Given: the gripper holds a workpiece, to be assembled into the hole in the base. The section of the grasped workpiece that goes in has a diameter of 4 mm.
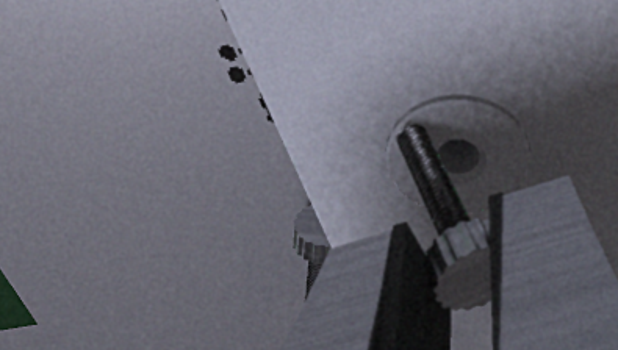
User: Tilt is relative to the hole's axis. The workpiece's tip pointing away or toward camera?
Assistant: toward

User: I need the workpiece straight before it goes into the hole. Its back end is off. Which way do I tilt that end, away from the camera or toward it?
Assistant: Toward the camera.

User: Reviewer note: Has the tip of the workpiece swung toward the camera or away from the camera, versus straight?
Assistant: The tip has swung 5° toward the camera.

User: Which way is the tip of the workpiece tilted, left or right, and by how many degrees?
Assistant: Left, 21 degrees

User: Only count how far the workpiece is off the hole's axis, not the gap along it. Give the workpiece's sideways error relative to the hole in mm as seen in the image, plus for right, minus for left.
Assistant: -6.0 mm

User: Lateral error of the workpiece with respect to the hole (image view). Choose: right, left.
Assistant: Left

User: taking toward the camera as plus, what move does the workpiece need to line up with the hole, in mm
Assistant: -4.4 mm

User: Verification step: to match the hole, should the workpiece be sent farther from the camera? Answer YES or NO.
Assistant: YES
